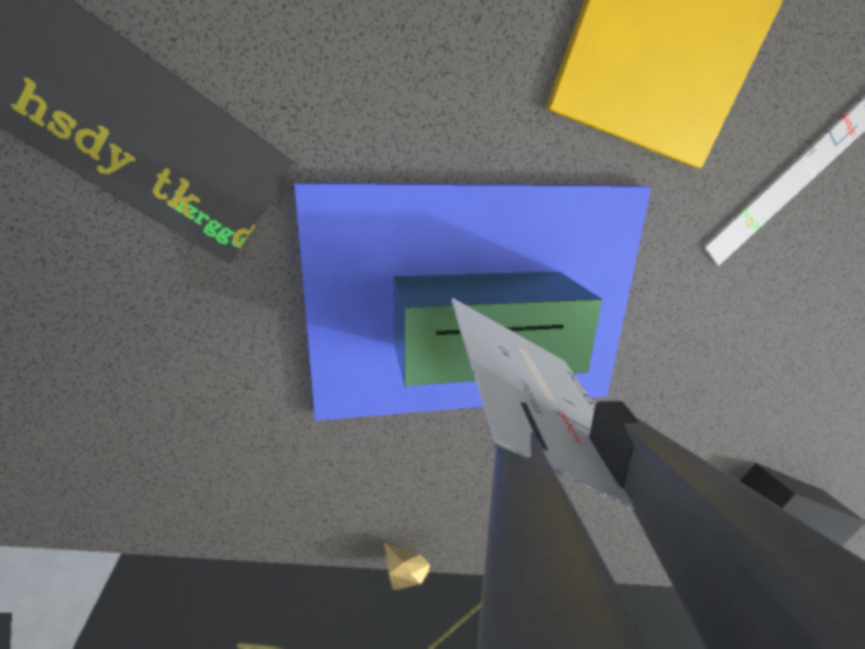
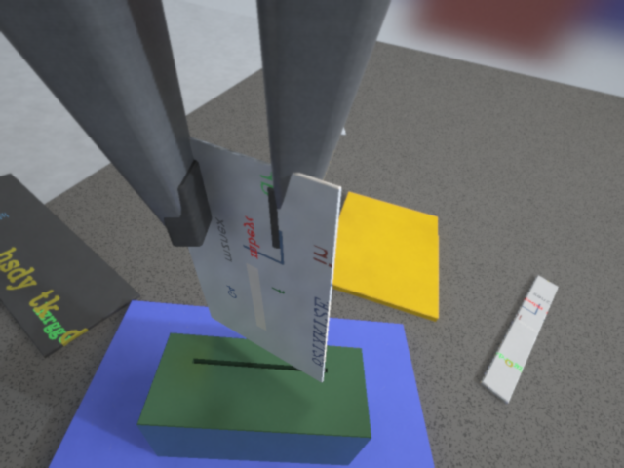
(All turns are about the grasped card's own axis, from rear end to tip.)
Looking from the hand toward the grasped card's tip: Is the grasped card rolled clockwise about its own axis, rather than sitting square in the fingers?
yes

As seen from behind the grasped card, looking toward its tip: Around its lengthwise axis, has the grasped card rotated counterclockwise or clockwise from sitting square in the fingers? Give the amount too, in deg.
30° clockwise

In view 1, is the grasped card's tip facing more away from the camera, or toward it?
away

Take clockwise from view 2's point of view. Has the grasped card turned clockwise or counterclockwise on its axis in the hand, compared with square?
clockwise
